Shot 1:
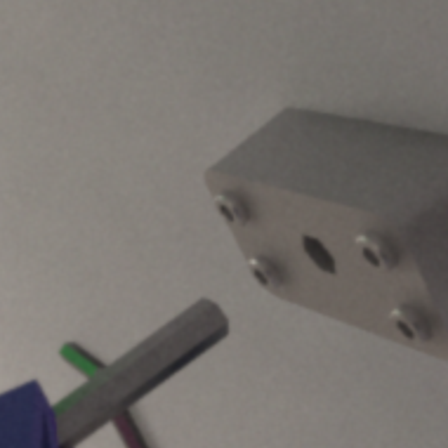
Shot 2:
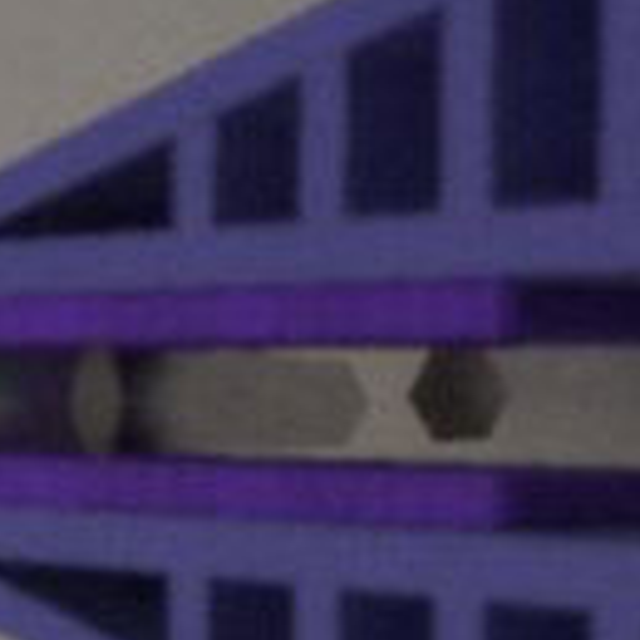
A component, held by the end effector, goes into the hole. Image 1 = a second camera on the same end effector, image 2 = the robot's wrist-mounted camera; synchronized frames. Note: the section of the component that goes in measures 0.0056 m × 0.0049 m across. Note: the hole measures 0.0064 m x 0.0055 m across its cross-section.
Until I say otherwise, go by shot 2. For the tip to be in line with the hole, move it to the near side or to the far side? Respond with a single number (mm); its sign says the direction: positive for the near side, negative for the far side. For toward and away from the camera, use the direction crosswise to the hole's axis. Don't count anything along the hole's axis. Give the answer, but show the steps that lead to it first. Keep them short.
Shot 2: tip at (324, 403), hole at (458, 395)
Shot 1: tip at (217, 314), hole at (319, 254)
Let g be the gap along the axis, d the offset away from shot 2's camera, and s the offset downward in shot 2
s ≈ -0.9 mm
In shot 2 it looks 7.3 mm out along the axis: 0.29 g + 0.96 d + 0.01 s = 7.3
In shot 1 it looks 13.8 mm out along the axis: 0.93 g + 0.35 d + 0.15 s = 13.8
Solving: g = 13.7 mm, d = 3.5 mm
Answer: 3.5
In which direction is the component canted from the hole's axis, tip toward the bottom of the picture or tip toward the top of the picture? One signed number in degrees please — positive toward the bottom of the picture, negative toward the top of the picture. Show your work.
Tip at (324, 403)
30 mm back along its center line: (109, 401)
If it were straight, that would be at (112, 440)
The difference has a component of 39.4 px toward the top of the picture
At about 21.36 px/mm, that's 39.4 / 21.36 = 1.8 mm
Its rear end leans asin(1.8 / 30) = 3° that way, so its tip points toward the bottom of the picture
Answer: 3
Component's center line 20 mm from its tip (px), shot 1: (89, 407)
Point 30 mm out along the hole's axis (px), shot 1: (133, 406)
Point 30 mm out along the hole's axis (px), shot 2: (285, 428)
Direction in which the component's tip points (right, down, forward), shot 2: [0.46, -0.01, 0.89]
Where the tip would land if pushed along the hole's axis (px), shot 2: (400, 390)
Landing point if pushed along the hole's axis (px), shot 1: (300, 246)
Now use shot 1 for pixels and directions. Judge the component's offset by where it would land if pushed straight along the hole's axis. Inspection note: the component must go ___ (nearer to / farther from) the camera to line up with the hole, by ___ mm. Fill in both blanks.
Nearer to, 2.9 mm
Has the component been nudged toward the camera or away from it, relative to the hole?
Away from it
